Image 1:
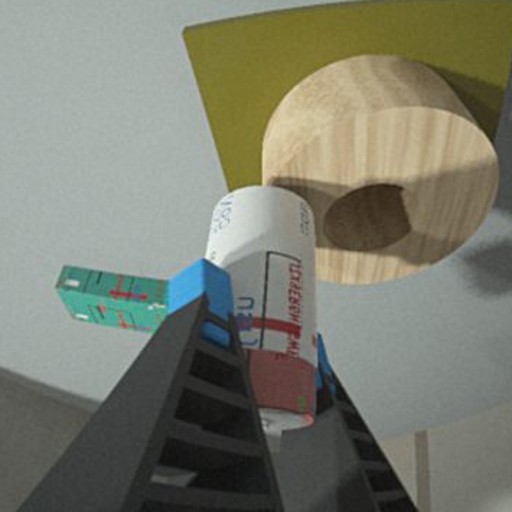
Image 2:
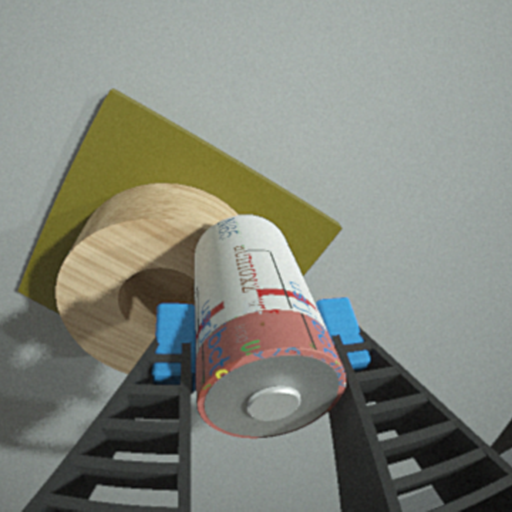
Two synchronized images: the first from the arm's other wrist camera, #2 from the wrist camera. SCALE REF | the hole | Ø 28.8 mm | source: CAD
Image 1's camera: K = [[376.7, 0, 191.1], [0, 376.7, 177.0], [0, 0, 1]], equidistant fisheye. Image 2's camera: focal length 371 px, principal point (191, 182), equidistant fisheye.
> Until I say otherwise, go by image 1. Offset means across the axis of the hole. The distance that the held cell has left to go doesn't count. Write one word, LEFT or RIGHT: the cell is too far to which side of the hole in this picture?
LEFT

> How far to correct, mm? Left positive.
-29 mm

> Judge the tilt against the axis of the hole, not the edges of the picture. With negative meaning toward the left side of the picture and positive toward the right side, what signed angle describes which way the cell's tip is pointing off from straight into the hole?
+2.1°

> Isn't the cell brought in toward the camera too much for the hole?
Yes

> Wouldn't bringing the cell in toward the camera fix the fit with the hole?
No

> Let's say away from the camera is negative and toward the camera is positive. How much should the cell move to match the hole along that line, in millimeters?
-11 mm
